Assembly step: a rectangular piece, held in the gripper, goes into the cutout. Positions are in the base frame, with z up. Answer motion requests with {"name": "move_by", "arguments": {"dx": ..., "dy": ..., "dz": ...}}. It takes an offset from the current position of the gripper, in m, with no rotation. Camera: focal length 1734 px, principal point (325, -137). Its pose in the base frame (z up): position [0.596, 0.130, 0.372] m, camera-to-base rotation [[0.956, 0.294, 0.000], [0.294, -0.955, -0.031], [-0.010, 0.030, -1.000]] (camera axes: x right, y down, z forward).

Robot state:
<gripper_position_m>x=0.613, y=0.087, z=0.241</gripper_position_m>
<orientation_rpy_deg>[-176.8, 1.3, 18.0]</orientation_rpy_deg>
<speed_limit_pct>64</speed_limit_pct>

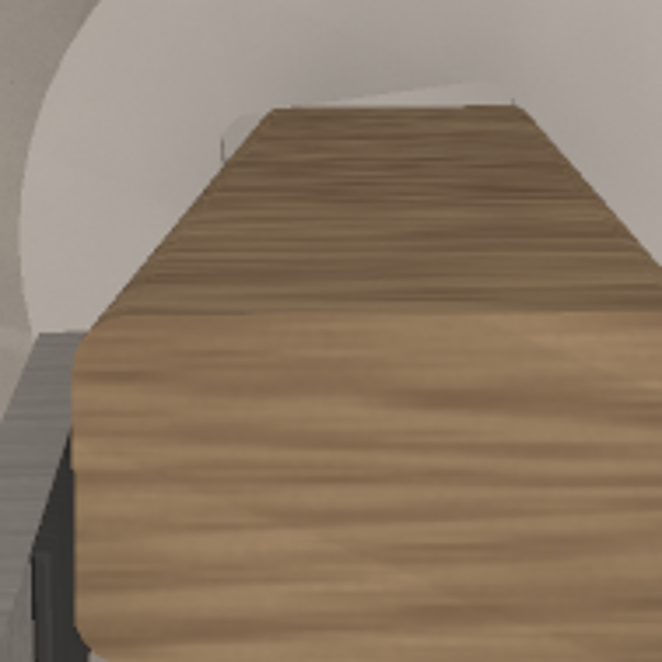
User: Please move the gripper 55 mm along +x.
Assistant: {"name": "move_by", "arguments": {"dx": 0.055, "dy": 0.000, "dz": 0.000}}
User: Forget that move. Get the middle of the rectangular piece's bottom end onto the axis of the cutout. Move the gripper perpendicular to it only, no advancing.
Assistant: {"name": "move_by", "arguments": {"dx": -0.003, "dy": -0.002, "dz": 0.000}}
